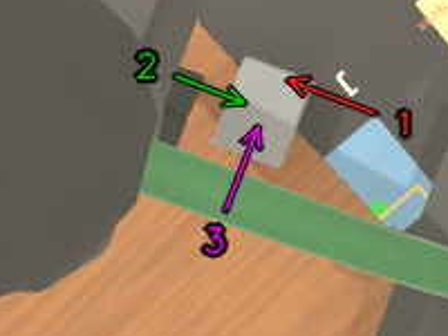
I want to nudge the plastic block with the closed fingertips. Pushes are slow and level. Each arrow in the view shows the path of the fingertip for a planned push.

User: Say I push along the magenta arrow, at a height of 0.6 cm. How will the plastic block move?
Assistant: It slides along with almost no turn.
